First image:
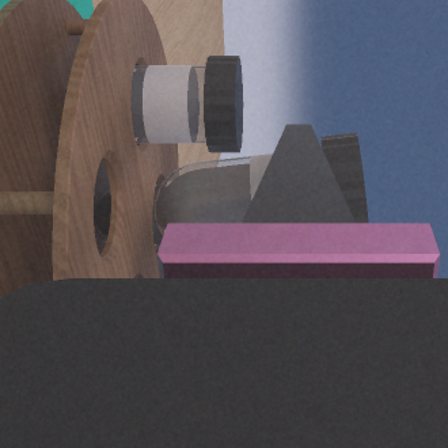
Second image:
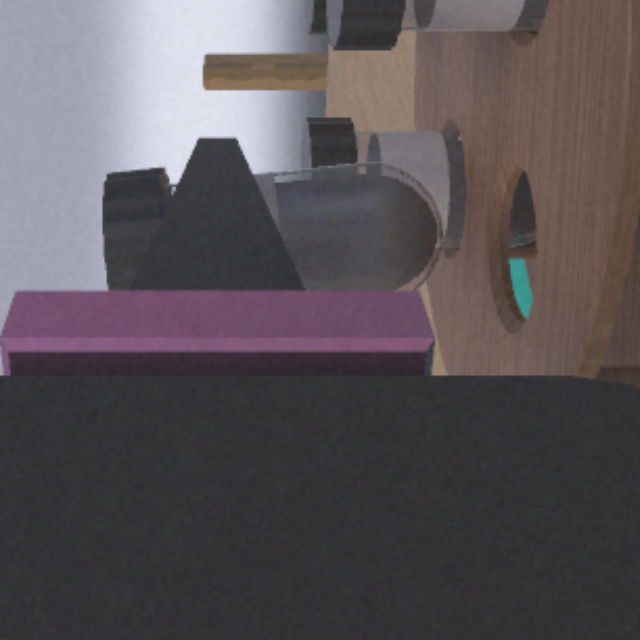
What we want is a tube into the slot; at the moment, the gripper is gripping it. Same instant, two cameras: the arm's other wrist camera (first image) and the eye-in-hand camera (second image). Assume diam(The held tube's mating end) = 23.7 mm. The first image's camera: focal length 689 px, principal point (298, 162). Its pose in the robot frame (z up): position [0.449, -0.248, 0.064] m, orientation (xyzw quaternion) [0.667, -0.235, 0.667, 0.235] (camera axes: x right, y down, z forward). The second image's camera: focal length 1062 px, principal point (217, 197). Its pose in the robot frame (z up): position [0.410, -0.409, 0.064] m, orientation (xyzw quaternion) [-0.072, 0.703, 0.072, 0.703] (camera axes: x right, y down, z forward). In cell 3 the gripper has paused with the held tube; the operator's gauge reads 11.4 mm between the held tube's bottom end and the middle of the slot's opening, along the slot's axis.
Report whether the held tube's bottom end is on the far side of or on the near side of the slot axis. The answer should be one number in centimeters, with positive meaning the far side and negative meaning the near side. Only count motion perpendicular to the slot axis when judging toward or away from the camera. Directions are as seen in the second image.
0.00

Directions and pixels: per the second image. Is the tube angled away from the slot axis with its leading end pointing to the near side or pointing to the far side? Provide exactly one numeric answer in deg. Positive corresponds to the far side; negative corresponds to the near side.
-3
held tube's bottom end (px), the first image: (157, 213)
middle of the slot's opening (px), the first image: (110, 207)
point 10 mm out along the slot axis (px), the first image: (149, 207)
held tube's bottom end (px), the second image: (440, 226)
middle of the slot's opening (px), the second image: (510, 244)
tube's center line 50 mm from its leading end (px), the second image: (138, 259)
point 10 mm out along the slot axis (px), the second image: (449, 244)
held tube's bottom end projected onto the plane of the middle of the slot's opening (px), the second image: (510, 226)
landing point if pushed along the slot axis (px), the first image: (112, 213)
